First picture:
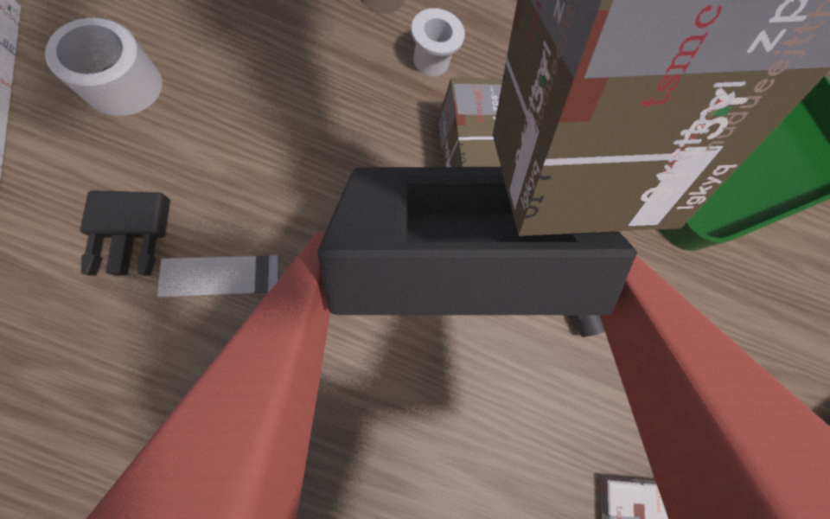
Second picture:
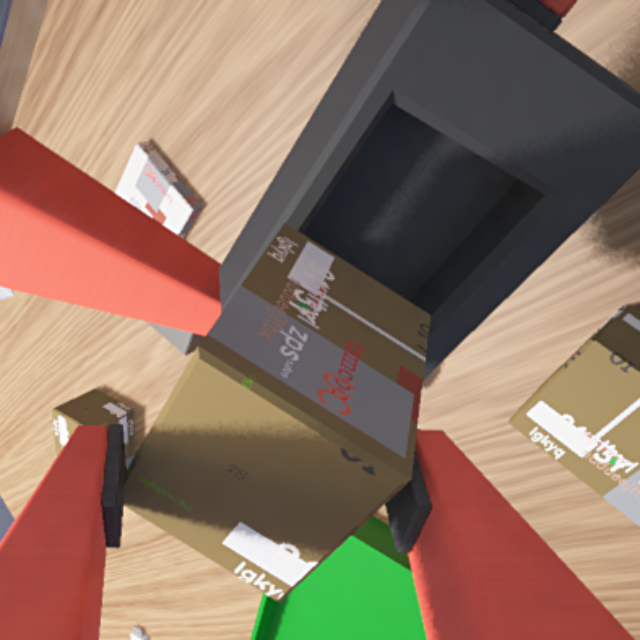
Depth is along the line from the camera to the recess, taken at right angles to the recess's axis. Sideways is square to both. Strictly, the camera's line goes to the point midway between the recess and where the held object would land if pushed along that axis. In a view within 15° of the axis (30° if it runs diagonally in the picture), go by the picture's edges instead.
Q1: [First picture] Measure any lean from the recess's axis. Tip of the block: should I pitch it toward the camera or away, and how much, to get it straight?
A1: Toward, 20°
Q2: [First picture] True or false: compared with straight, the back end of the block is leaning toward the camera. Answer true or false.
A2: true
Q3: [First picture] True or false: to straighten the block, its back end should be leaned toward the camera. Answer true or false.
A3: false
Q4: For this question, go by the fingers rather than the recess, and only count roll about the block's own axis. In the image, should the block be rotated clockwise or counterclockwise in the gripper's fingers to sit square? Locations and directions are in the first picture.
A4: counterclockwise
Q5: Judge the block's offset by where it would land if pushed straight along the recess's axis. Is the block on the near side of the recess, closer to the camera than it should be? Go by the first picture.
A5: Yes
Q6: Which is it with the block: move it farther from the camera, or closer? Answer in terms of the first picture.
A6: Move it farther from the camera, 2.3 mm.
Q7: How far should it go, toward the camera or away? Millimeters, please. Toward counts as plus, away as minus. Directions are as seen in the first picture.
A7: -2.3 mm
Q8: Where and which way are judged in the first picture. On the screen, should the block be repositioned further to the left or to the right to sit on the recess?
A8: It should be repositioned further to the left.
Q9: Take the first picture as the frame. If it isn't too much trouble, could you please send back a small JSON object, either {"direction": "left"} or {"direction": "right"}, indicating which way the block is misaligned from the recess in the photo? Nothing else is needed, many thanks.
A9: {"direction": "right"}
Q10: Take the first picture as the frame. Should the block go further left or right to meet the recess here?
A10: left
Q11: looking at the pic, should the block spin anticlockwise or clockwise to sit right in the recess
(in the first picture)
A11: clockwise
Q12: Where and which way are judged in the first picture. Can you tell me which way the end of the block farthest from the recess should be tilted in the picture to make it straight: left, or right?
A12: Left
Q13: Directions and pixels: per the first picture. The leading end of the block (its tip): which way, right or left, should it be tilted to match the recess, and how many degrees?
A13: Right, 5°
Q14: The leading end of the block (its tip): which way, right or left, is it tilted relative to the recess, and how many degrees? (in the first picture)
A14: Left, 5°
